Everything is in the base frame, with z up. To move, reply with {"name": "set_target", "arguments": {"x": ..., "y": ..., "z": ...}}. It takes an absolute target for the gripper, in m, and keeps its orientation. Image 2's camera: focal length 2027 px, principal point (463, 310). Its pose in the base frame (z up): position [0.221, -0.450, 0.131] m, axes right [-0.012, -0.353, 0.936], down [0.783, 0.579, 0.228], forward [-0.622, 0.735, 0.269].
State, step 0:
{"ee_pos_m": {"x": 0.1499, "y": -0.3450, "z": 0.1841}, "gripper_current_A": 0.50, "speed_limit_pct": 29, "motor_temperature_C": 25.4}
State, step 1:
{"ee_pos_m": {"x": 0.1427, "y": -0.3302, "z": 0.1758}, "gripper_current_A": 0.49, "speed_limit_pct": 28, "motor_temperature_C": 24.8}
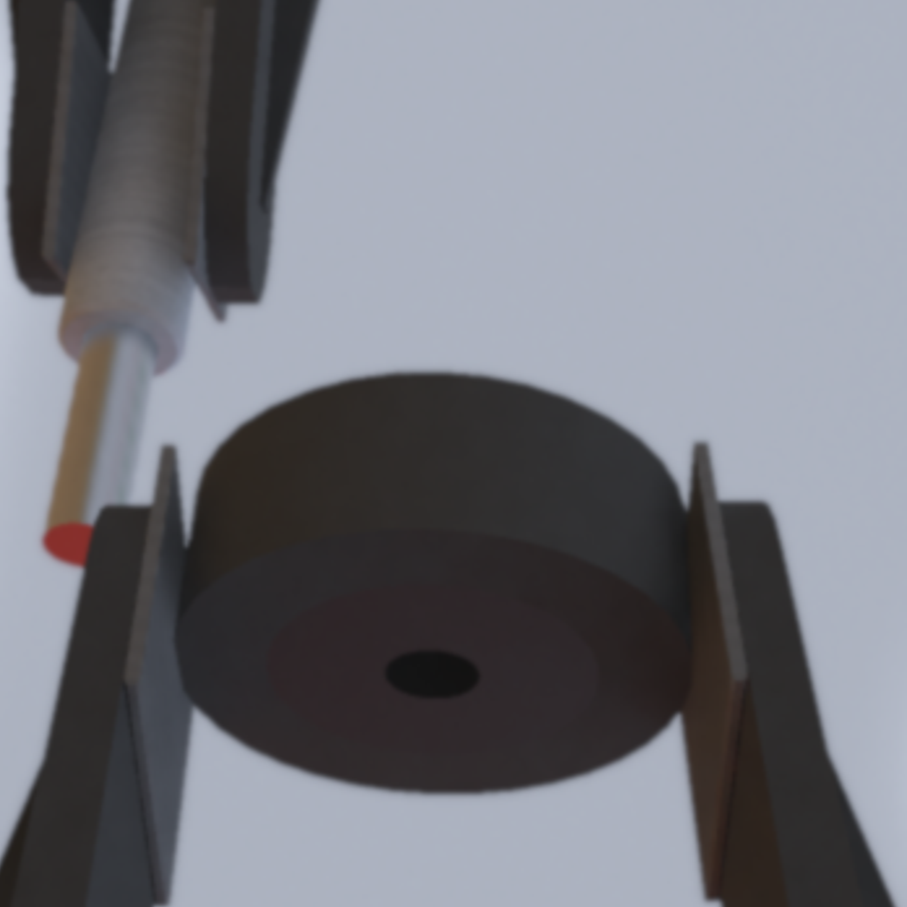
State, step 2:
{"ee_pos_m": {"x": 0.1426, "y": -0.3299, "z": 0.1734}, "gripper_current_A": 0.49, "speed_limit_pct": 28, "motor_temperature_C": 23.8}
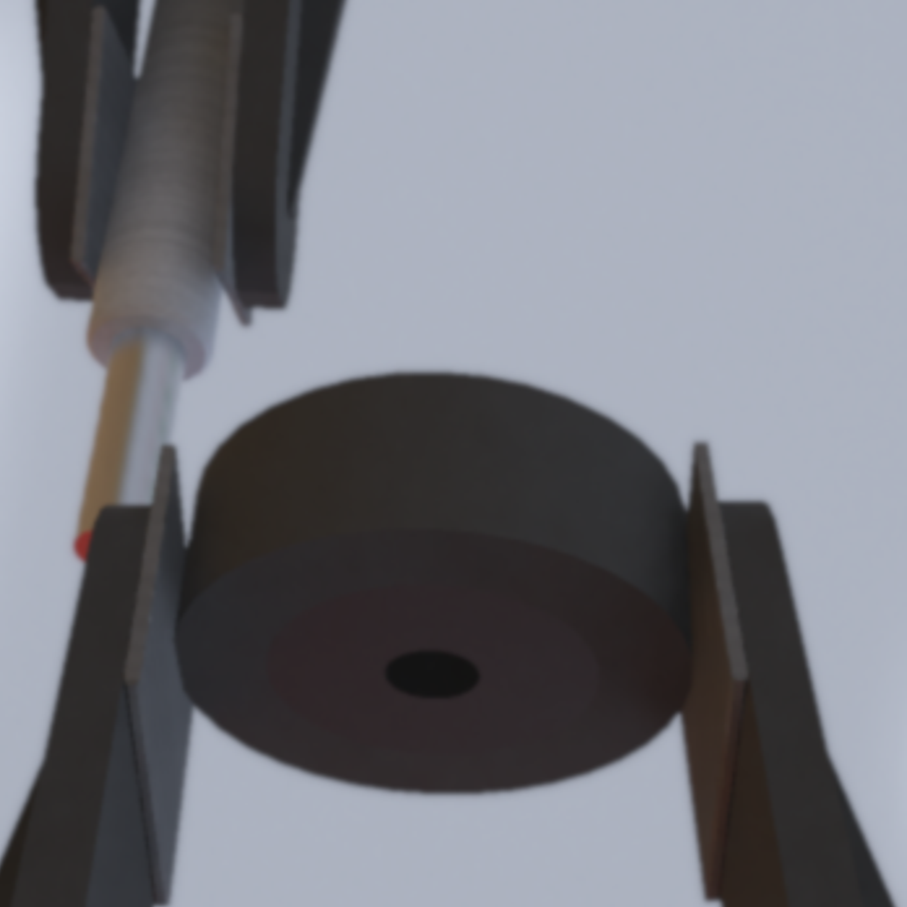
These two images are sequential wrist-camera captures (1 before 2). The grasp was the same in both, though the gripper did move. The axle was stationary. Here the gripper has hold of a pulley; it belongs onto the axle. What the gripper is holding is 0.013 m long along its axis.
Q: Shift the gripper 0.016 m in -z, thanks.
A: {"name": "set_target", "arguments": {"x": 0.1426, "y": -0.3299, "z": 0.1574}}
